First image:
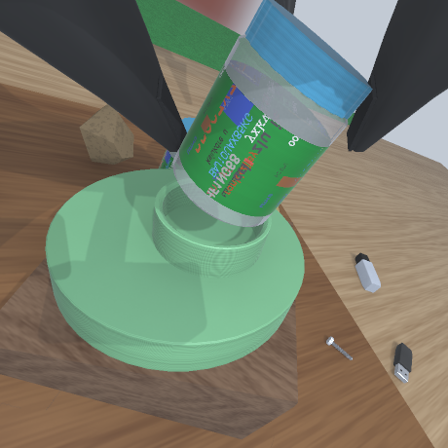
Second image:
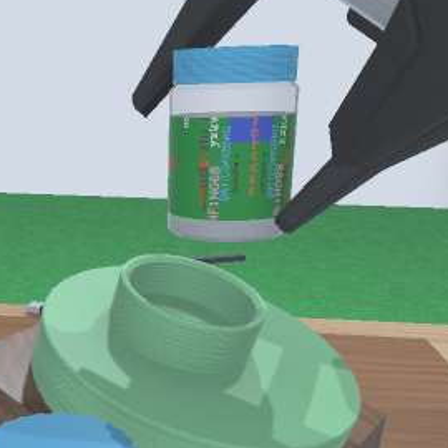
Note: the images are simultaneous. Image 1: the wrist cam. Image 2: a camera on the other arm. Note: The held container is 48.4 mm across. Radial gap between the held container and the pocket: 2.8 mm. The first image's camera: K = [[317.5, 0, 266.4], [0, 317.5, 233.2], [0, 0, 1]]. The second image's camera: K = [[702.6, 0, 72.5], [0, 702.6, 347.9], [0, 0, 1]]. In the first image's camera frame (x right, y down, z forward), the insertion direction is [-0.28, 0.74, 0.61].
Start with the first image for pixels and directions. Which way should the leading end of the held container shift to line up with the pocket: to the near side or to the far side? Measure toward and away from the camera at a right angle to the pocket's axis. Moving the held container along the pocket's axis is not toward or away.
far side
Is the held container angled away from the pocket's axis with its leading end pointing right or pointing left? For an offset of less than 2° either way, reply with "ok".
left
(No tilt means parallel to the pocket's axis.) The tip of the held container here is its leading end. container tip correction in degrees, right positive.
18
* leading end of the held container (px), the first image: (222, 188)
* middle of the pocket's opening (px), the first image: (216, 207)
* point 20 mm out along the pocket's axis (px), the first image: (223, 175)
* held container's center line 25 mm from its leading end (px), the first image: (252, 145)
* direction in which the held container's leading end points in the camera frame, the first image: [-0.56, 0.63, 0.54]
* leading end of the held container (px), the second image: (226, 230)
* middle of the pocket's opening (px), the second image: (194, 288)
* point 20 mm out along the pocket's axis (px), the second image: (209, 244)
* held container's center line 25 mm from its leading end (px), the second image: (229, 168)
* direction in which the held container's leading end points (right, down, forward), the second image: [0.03, 0.94, 0.35]
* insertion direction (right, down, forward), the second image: [-0.21, 0.83, 0.52]
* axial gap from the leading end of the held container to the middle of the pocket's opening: 22 mm
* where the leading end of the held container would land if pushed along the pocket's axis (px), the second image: (209, 278)
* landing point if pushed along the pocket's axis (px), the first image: (213, 226)
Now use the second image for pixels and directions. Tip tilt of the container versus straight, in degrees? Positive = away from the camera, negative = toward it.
-7°
